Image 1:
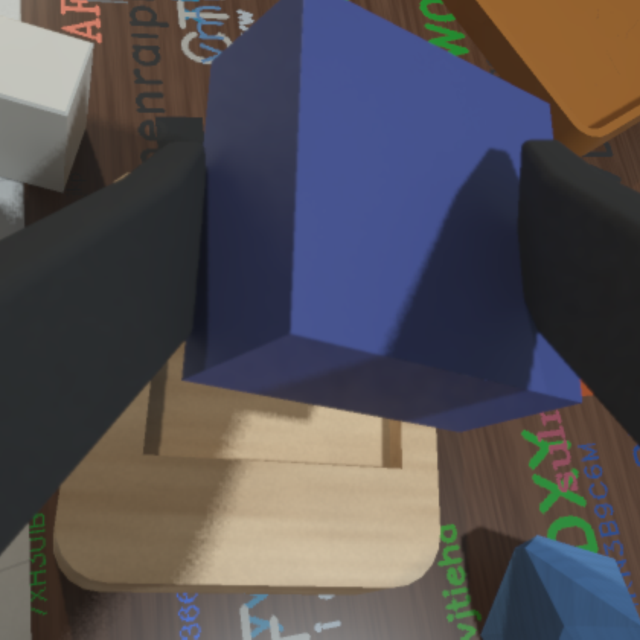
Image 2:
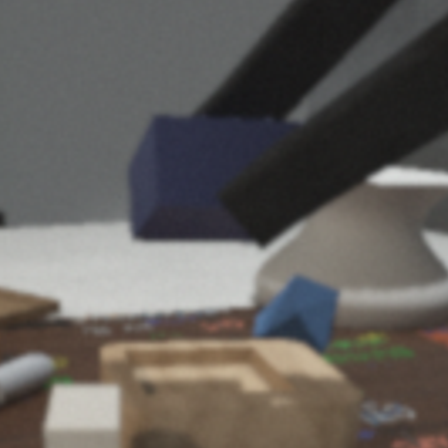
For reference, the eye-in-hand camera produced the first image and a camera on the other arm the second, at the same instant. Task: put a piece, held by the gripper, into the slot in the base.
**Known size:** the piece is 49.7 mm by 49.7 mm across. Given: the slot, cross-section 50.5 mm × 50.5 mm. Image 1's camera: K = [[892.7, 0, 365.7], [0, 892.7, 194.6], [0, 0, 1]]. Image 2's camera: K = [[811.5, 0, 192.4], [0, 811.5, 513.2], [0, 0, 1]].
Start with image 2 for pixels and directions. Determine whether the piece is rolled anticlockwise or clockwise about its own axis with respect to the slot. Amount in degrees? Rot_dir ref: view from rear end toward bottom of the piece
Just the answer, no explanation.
0 degrees
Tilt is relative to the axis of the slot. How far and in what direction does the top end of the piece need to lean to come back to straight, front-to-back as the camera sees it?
20° toward the camera
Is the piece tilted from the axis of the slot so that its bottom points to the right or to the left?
right
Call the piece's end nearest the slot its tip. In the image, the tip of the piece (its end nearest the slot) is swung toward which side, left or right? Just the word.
right
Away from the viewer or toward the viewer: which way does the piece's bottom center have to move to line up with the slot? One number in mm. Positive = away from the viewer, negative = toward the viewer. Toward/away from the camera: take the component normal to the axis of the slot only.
2.0
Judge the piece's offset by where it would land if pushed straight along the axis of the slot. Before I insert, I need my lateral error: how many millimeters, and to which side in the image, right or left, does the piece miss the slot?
2.4 mm, right
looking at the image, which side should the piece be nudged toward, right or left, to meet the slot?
left
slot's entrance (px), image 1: (282, 334)
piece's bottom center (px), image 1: (337, 250)
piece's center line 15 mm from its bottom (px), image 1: (400, 218)
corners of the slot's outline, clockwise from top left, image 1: (169, 207), (396, 237), (402, 469), (142, 454)
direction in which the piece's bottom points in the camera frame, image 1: [-0.63, 0.35, 0.69]
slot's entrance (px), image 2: (204, 368)
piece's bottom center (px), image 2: (219, 226)
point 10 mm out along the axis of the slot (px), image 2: (205, 340)
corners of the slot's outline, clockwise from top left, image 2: (122, 349), (252, 346), (296, 389), (146, 395)
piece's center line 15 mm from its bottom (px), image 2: (217, 178)
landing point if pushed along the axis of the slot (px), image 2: (211, 370)
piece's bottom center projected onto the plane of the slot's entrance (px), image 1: (270, 342)
